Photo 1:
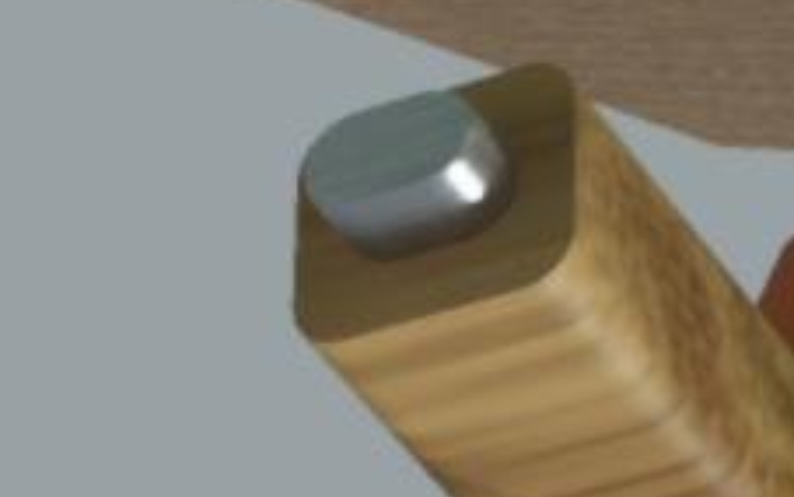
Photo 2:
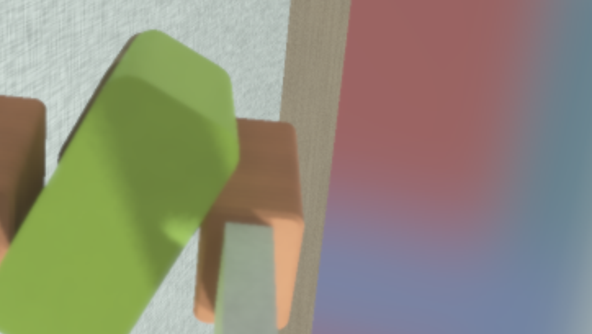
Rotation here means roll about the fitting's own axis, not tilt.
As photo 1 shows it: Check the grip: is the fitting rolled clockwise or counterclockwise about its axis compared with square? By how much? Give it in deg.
26 degrees counterclockwise
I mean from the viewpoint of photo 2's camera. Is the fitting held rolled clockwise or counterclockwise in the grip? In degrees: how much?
26 degrees clockwise
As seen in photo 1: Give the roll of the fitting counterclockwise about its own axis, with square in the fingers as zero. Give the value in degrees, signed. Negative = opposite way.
+26
